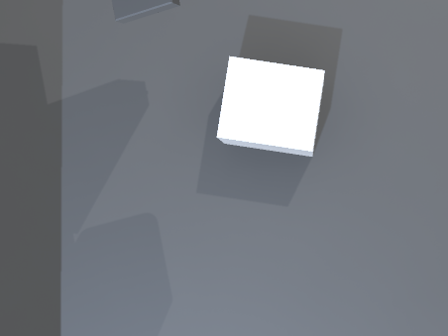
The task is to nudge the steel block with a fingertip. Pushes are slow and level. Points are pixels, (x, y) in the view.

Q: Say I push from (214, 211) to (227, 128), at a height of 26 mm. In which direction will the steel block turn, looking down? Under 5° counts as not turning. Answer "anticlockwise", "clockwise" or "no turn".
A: clockwise

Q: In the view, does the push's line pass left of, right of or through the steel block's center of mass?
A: Left of it

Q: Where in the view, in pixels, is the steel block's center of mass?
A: (272, 108)

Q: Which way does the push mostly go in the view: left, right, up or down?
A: up
